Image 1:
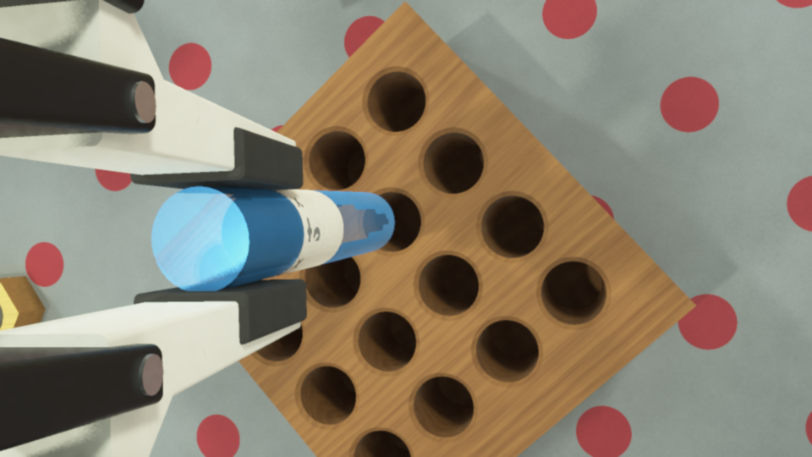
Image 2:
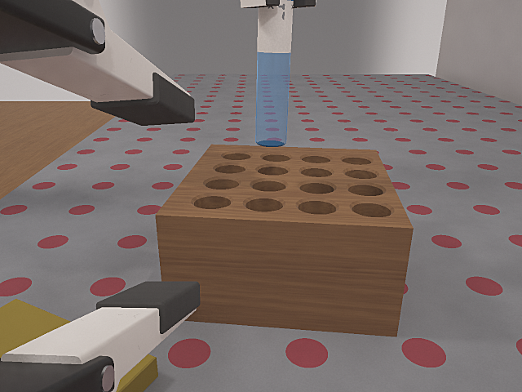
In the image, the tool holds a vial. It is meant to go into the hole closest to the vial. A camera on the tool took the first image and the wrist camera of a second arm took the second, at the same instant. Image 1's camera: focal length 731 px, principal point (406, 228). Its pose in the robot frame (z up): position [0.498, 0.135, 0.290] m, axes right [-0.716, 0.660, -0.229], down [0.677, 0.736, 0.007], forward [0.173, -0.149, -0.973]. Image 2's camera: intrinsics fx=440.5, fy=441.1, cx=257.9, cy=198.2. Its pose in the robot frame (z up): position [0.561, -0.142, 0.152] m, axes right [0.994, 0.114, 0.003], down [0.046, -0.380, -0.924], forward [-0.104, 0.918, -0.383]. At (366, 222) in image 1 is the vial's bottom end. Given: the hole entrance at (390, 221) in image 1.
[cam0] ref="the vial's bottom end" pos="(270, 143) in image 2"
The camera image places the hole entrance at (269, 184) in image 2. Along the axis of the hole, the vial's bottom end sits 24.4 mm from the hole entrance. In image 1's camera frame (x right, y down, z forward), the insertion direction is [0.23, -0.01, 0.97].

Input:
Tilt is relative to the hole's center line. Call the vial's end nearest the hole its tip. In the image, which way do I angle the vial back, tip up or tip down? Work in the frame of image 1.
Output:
Tip down
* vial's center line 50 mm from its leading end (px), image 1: (303, 228)
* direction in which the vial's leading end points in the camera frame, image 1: [0.23, -0.04, 0.97]
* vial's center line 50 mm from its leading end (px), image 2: (274, 48)
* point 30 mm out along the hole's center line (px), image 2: (269, 133)
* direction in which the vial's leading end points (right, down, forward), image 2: [-0.02, 0.93, 0.36]
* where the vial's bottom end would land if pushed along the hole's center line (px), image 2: (270, 184)
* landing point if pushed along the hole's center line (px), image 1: (387, 222)
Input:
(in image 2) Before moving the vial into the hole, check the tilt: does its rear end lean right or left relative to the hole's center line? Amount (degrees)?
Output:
right, 1°
